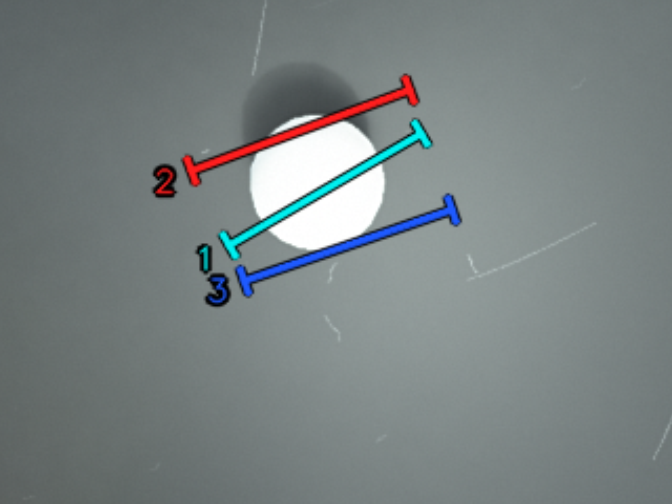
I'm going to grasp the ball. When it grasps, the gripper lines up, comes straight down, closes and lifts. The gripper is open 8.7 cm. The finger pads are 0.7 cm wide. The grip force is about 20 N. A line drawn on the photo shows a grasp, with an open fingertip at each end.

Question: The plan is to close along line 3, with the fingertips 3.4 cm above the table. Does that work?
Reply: No.
